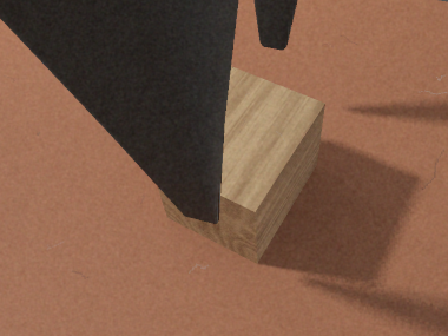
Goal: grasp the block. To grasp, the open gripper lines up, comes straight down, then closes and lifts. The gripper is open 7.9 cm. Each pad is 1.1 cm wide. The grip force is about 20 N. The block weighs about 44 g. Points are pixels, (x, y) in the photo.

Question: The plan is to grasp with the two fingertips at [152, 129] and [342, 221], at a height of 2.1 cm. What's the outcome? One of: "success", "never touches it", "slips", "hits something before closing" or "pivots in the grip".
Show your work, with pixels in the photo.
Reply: Way in: clear.
The fingers overlap it by 1.6 cm from their tips.
Width at the pads: 3.9 cm
Once gripped, the pads press on it head-on.
Weight: about 44 g
Center of mass: [243, 162], 0.5 cm horizontally from the middle of where it's gripped
The pads can hold that.
Answer: success
